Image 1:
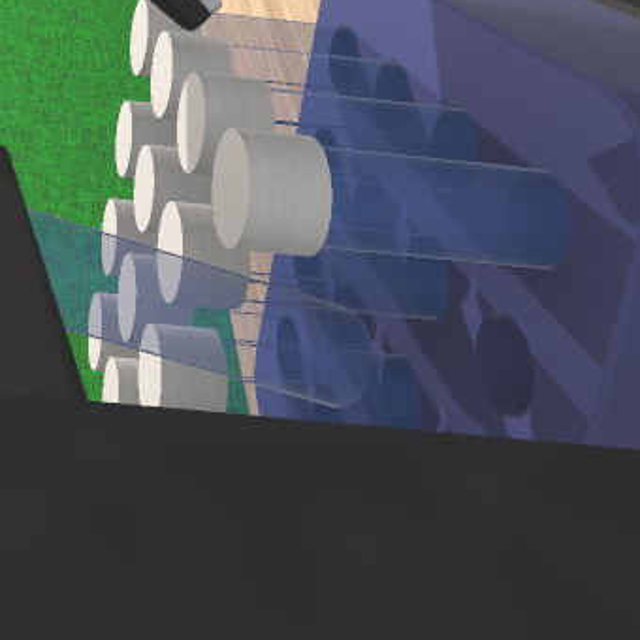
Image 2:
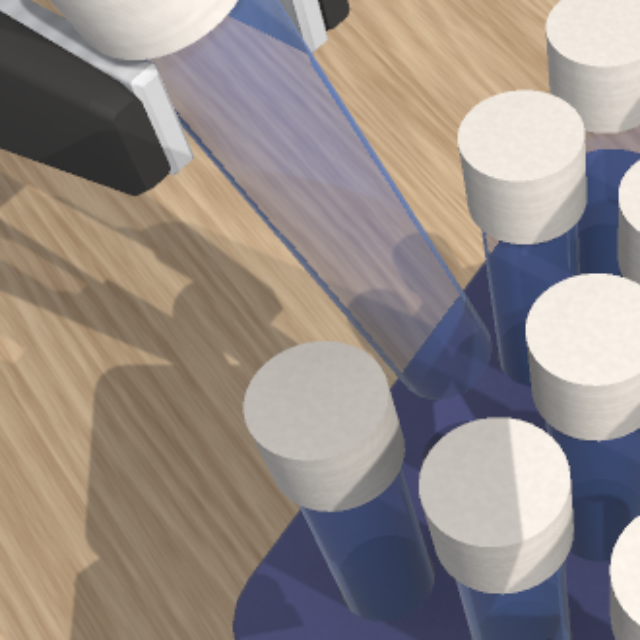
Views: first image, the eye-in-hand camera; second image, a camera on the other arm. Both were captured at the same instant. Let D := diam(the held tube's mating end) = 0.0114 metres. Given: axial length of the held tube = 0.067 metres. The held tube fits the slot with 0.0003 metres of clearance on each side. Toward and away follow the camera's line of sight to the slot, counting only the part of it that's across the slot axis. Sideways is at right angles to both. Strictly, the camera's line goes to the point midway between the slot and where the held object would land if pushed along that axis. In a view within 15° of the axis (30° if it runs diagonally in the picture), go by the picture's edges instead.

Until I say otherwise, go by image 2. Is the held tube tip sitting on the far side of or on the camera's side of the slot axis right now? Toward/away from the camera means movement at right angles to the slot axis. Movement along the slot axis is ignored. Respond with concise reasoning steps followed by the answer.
Image 2: tip at [446, 357], slot at [467, 459]
Image 1: tip at [344, 357], slot at [503, 364]
Let g be the gap along the axis, d the offset away from image 2's camera, and s the offset to the right in image 2
s ≈ 0.0 mm
In image 2 it looks 11.9 mm out along the axis: 0.55 g + 0.83 d = 11.9
In image 1 it looks 17.2 mm out along the axis: 0.85 g - 0.07 d + 0.51 s = 17.2
Solving: g = 20.3 mm, d = 0.9 mm
=> Far side
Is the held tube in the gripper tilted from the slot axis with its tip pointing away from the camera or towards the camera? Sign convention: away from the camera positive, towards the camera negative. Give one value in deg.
8
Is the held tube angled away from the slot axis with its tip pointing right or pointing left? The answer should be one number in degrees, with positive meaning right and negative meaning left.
13
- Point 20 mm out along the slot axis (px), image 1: [344, 349]
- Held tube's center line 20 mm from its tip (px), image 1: [198, 314]
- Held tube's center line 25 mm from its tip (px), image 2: [358, 238]
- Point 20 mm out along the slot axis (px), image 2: [447, 364]
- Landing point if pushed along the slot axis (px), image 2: [466, 453]
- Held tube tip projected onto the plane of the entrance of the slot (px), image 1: [504, 372]
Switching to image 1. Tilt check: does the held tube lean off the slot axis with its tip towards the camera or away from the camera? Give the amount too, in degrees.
12° away
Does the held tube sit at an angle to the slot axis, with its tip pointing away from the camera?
Yes
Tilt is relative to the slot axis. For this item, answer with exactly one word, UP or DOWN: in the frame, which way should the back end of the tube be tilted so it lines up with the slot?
DOWN
